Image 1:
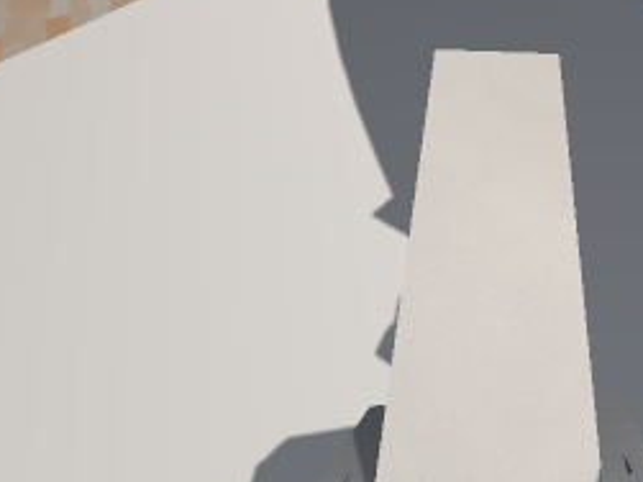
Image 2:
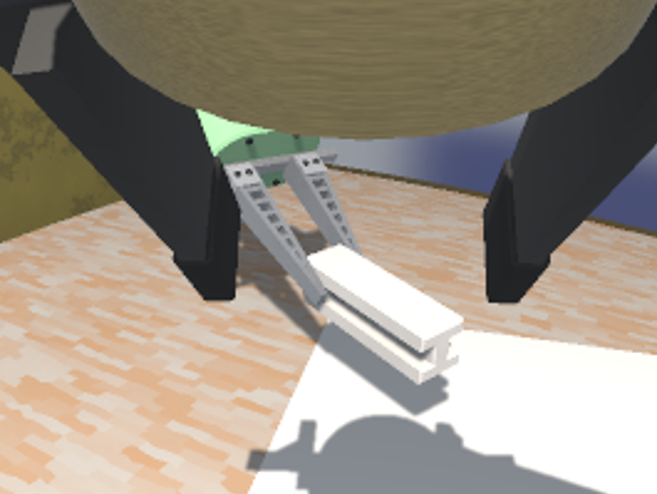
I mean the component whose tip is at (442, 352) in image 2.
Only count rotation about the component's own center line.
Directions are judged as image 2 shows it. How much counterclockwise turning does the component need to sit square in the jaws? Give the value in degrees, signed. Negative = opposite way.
-6

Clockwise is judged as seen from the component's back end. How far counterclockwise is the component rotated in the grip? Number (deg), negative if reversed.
-6
